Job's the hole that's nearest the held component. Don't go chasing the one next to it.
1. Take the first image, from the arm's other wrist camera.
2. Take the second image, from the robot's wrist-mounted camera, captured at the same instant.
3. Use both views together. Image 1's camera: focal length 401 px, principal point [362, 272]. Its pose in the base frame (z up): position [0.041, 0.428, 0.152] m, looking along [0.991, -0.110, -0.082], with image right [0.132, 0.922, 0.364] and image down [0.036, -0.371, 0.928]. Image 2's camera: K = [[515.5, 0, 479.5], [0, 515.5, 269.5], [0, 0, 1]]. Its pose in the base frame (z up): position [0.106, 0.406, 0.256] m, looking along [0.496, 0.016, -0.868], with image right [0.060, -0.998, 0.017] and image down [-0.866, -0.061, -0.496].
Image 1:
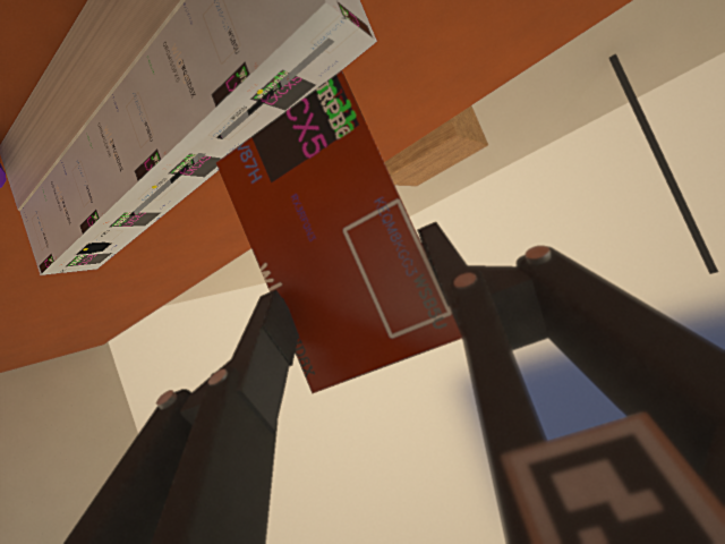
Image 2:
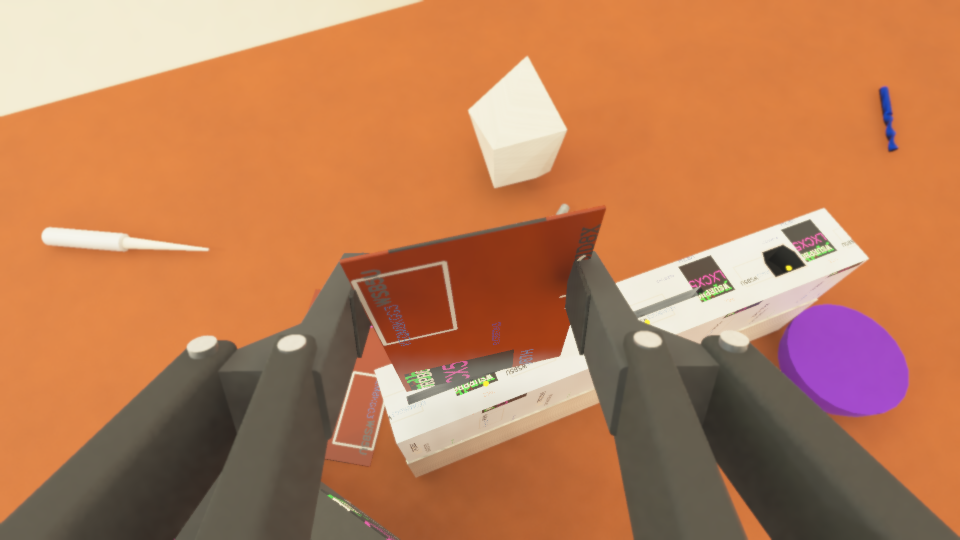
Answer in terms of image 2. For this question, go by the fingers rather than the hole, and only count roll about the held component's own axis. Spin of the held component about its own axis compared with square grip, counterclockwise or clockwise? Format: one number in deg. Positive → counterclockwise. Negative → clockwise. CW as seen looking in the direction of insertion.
12
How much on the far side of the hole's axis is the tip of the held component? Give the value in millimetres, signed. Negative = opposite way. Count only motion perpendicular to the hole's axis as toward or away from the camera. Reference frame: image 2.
-3.5
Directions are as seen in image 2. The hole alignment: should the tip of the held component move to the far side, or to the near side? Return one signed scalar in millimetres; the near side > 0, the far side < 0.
-3.5
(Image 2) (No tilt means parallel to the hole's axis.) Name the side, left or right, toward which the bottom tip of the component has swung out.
right
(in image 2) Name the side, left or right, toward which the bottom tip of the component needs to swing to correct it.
left
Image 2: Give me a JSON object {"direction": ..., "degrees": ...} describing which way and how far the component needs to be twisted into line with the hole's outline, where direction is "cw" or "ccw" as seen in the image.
{"direction": "ccw", "degrees": 9}
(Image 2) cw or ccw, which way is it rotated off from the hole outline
cw
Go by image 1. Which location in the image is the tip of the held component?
[274, 120]
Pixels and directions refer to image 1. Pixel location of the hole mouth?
[269, 94]
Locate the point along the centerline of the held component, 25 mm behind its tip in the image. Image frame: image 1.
[304, 189]
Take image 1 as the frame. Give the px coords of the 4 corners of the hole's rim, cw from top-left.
[215, 138], [328, 37], [334, 41], [222, 139]
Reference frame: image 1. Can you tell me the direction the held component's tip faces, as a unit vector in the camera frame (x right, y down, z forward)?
[-0.40, -0.91, 0.09]
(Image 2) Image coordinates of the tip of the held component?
[484, 373]
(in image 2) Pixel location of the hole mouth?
[481, 372]
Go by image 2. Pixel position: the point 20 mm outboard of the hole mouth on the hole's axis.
[482, 353]
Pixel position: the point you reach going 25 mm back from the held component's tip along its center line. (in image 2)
[482, 346]
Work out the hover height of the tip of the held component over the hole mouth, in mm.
10.6 mm
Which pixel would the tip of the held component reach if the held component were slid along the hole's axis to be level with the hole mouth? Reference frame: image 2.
[483, 382]
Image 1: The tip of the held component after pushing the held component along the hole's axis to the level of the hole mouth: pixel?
[262, 90]
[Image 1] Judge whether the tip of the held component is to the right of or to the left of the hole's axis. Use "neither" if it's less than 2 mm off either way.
neither
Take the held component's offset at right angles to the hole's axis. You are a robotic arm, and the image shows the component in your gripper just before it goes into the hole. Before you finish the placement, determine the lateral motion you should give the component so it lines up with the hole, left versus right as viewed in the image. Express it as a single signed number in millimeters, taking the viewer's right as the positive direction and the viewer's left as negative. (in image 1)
+1.5 mm
